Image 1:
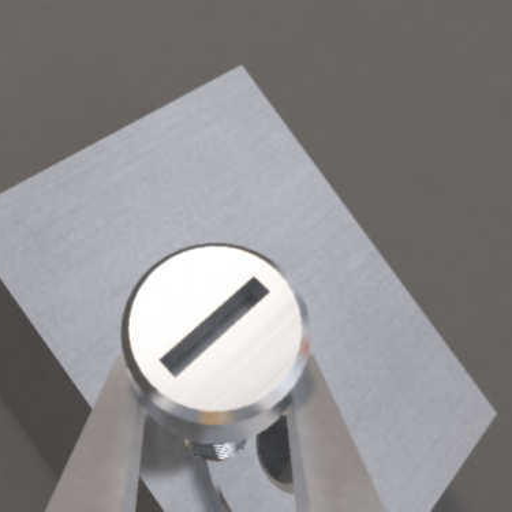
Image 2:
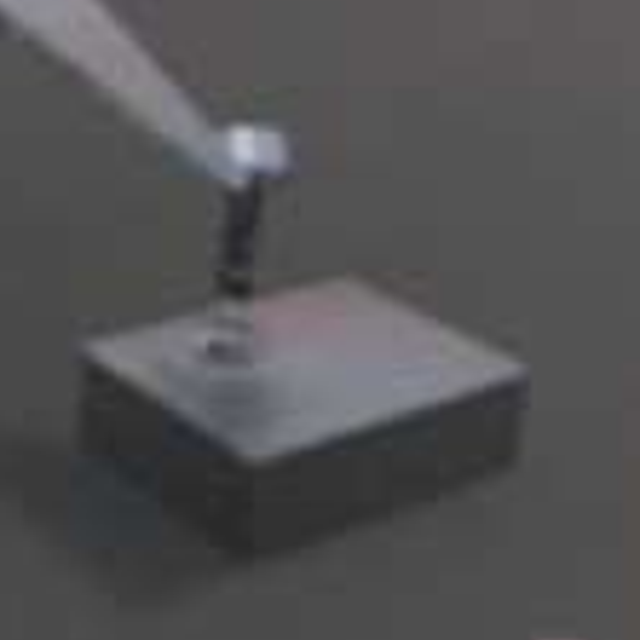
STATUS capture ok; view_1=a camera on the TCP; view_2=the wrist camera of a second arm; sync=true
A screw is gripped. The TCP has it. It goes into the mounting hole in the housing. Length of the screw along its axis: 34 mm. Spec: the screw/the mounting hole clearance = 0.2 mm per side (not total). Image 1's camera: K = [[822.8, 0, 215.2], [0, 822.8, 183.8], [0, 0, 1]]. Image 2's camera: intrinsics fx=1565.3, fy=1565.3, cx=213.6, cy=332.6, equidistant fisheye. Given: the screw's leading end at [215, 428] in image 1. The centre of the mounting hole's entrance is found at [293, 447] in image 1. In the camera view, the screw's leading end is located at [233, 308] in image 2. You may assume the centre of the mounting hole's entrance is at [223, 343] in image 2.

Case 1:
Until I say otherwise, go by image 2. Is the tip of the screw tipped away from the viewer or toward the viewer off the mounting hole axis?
toward
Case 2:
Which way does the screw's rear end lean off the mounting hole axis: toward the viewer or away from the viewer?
away
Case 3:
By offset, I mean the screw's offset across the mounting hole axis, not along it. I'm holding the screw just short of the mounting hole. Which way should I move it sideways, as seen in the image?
Left.
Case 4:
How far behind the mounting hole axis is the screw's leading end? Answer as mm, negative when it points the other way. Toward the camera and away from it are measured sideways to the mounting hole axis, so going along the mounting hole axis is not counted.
12.1
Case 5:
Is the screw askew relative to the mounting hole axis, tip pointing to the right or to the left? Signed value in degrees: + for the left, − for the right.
4
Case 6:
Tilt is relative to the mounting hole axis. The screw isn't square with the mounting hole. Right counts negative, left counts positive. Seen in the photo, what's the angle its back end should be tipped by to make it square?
4°
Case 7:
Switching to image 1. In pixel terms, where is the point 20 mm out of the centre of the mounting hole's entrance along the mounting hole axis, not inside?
[403, 416]
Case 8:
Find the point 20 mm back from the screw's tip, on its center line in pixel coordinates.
[215, 377]
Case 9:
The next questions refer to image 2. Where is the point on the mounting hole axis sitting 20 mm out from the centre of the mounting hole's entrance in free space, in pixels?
[228, 242]
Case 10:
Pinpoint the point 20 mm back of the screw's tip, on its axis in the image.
[246, 206]
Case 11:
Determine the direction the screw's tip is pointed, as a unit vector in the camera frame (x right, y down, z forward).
[-0.12, 0.99, -0.11]
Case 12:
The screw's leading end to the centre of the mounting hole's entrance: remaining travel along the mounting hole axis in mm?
2.0 mm
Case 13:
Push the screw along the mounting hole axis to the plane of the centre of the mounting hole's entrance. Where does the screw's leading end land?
[233, 317]
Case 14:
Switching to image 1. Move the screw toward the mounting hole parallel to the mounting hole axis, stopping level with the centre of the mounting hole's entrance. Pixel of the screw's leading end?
[207, 431]
